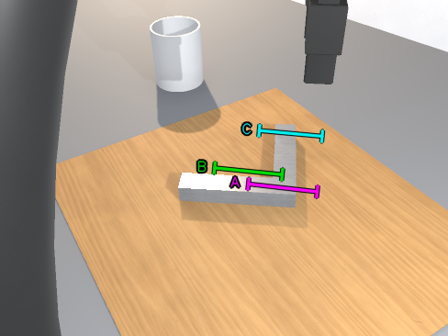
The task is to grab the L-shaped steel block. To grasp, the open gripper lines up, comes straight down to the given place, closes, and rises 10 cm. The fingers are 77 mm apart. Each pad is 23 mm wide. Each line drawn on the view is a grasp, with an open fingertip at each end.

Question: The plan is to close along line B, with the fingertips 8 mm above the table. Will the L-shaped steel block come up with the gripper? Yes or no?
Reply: No
